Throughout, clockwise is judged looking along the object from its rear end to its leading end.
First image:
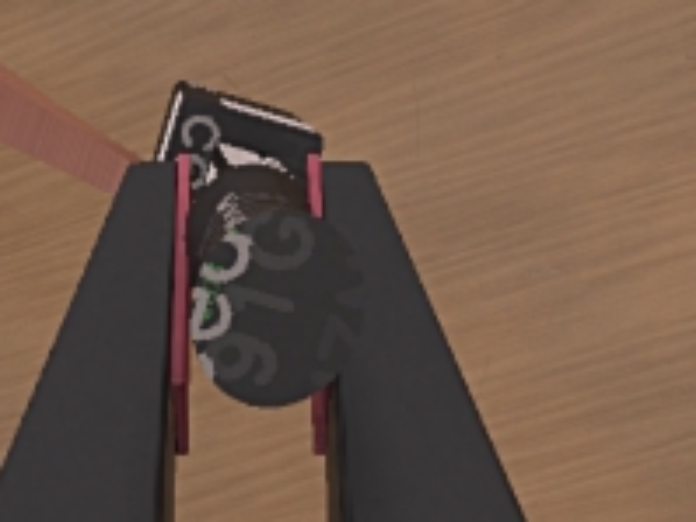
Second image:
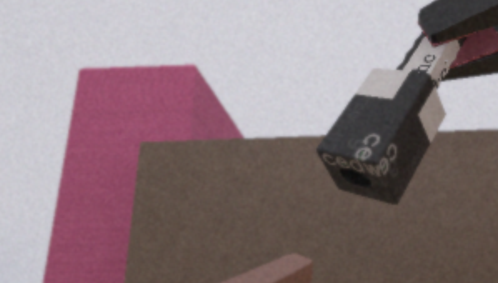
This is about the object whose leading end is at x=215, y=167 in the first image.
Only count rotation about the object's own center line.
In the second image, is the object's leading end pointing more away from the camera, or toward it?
Toward
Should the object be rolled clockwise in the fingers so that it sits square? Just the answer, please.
No
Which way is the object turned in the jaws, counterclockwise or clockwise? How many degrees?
Clockwise, 17°
